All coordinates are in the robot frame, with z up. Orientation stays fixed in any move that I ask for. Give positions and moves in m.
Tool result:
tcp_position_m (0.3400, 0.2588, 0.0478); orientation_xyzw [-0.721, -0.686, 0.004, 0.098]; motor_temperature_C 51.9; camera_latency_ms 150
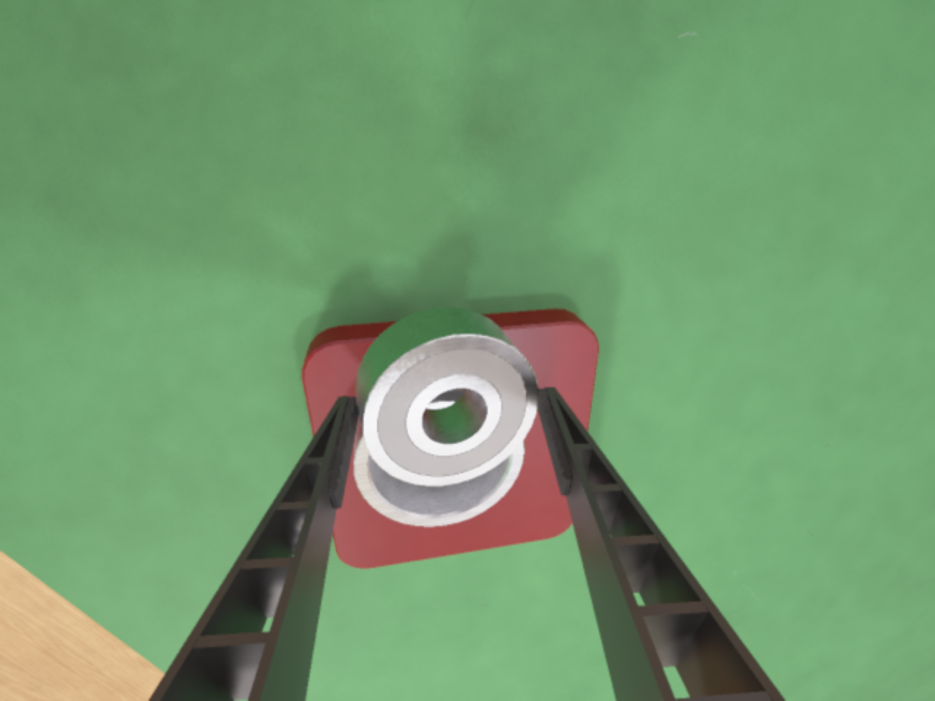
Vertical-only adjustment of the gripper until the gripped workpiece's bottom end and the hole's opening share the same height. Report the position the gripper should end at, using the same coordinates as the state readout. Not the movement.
(0.3400, 0.2588, 0.0403)
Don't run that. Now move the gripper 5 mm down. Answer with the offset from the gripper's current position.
(0.0000, 0.0000, -0.0050)
